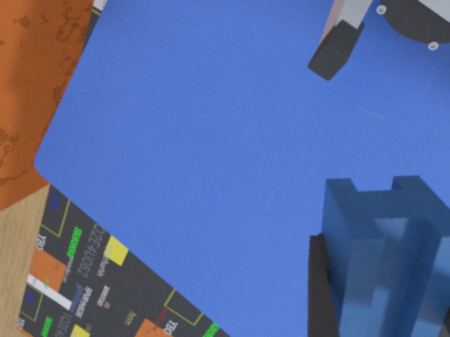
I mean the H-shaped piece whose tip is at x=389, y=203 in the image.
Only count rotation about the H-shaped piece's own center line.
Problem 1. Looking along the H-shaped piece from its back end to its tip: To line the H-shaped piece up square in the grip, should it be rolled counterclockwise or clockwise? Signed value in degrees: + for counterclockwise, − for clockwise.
+4

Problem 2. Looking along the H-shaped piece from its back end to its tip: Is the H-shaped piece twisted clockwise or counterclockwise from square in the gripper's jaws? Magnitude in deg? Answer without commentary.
4 deg clockwise
